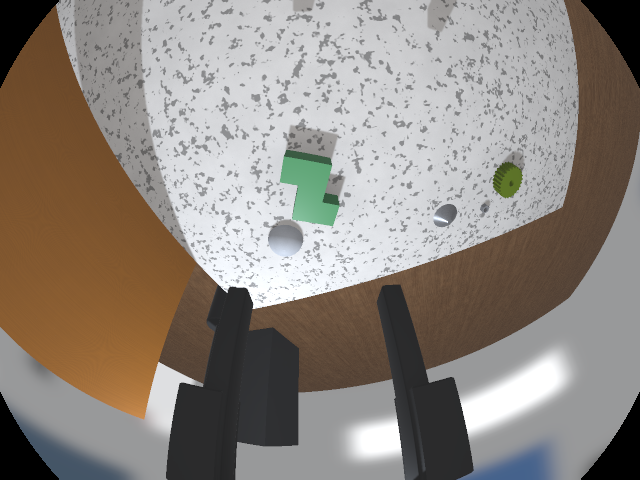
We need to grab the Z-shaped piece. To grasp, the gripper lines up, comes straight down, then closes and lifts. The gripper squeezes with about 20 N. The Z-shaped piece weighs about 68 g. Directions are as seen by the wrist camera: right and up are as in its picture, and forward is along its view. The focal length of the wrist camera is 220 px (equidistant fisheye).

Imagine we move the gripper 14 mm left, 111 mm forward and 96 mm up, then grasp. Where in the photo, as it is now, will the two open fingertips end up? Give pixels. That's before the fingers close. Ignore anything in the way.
(269, 187) and (340, 186)

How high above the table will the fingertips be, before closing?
3 mm

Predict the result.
It's held firmly, and lifts cleanly.
